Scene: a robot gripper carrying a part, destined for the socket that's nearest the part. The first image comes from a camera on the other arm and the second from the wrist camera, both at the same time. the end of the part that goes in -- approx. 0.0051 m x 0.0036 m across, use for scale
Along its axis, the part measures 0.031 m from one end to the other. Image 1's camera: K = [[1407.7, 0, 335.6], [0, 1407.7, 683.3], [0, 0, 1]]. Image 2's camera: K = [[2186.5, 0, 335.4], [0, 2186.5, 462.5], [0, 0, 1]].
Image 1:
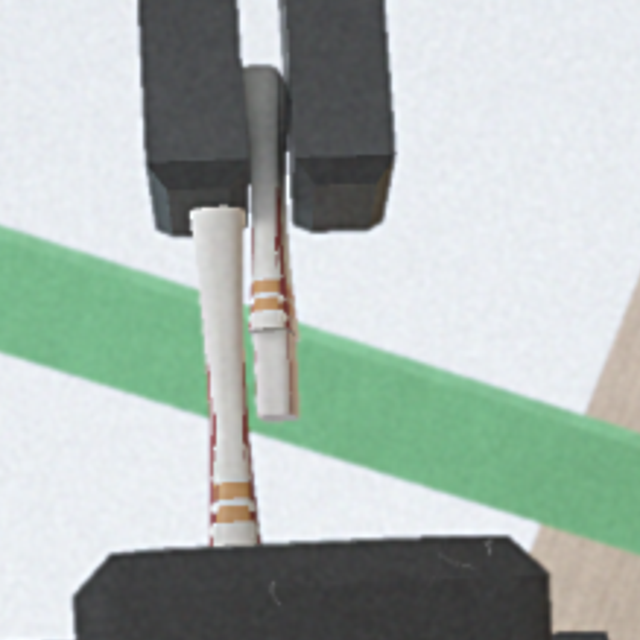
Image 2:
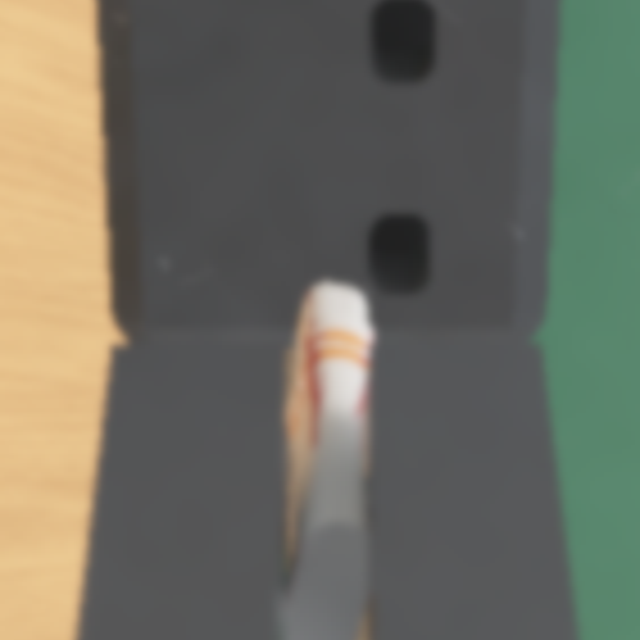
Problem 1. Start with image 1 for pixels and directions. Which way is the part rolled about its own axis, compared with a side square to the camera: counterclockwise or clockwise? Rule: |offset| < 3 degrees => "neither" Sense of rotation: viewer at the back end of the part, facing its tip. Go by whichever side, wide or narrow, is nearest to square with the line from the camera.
Clockwise

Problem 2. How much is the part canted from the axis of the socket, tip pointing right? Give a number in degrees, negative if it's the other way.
0

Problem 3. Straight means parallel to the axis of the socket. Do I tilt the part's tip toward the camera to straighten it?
No.

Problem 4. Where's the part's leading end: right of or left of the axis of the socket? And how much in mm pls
5 mm right

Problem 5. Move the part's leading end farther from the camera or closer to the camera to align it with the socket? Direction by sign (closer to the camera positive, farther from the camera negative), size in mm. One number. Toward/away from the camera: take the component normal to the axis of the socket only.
0

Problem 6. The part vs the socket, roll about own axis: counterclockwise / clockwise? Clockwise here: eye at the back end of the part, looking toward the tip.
Clockwise
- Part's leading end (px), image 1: [278, 418]
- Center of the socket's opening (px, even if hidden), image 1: [236, 544]
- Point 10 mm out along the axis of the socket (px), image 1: [230, 436]
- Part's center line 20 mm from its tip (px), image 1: [268, 201]
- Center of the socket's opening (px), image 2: [400, 254]
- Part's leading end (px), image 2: [330, 322]
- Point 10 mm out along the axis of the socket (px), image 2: [405, 311]
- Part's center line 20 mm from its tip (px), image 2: [328, 485]
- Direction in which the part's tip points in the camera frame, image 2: [0.00, -0.49, 0.87]
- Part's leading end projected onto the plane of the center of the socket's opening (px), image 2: [330, 255]
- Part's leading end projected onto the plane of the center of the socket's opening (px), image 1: [284, 541]
